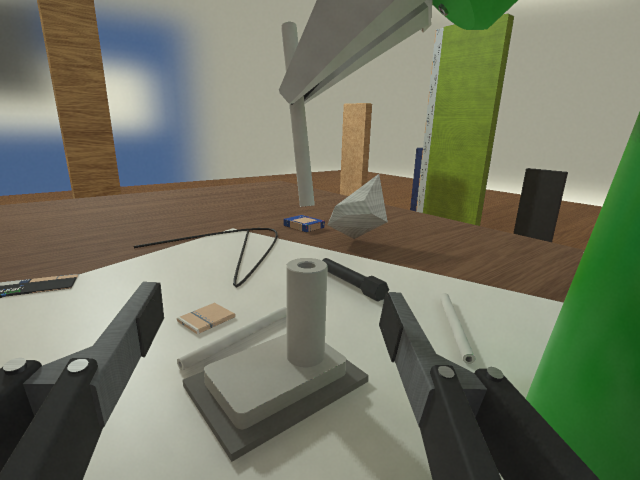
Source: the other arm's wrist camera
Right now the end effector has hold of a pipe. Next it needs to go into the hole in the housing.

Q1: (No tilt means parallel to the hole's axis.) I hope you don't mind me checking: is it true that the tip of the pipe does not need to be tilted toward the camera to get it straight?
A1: Yes
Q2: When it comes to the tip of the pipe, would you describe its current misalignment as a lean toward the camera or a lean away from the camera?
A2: Toward
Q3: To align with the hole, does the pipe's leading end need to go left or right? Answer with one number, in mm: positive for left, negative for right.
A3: 0
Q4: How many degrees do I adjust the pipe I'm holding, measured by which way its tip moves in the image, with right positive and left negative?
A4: -7°
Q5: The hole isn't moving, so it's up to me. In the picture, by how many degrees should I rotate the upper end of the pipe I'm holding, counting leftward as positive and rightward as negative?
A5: -7°
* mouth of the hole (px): [306, 264]
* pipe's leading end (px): [307, 206]
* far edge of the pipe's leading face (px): [307, 206]
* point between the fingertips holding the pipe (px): [290, 99]
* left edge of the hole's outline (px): [298, 264]
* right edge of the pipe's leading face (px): [314, 205]
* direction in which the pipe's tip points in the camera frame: [0.10, 0.99, 0.08]
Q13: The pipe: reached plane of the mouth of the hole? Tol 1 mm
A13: no
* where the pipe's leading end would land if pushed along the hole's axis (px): [306, 264]
